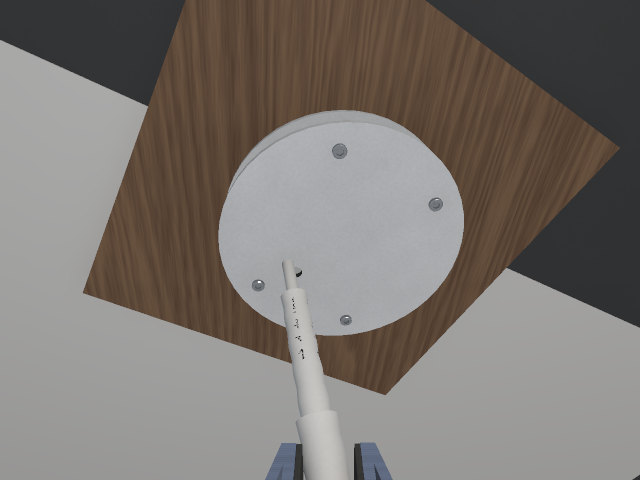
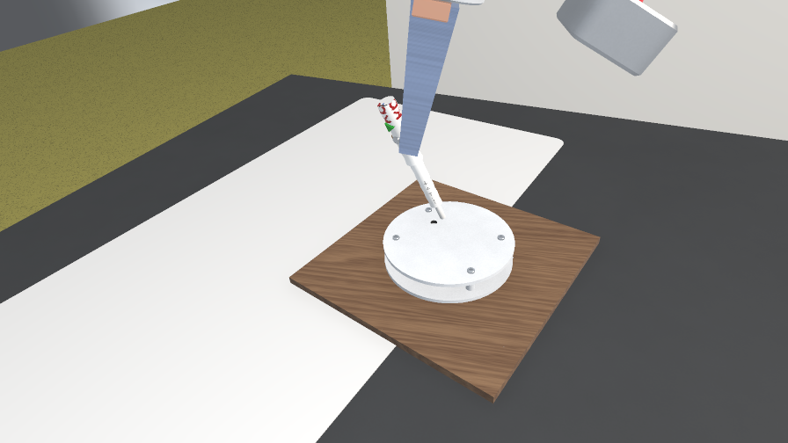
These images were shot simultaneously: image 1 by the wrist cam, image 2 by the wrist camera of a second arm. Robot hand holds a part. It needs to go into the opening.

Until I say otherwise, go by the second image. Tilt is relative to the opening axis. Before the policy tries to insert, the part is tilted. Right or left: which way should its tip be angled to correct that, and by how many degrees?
Left, 20 degrees
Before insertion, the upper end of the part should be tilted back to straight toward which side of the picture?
Right
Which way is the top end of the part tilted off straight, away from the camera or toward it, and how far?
Toward the camera, 7 degrees
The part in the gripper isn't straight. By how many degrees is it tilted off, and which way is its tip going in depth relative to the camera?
7°, tip away from the camera
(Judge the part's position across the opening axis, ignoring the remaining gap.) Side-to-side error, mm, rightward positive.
5.6 mm
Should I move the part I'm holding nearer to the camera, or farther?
I should move it nearer.
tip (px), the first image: (287, 262)
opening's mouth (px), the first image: (295, 272)
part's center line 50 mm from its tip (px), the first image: (319, 433)
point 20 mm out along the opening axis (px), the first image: (297, 313)
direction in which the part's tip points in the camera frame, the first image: [-0.20, -0.75, 0.63]
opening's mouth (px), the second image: (433, 222)
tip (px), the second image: (442, 217)
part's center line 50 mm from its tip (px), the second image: (412, 155)
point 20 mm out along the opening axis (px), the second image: (433, 195)
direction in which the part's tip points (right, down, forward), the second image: [0.40, 0.68, 0.61]
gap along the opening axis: 2.3 mm
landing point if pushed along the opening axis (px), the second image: (442, 220)
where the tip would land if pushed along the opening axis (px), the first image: (287, 258)
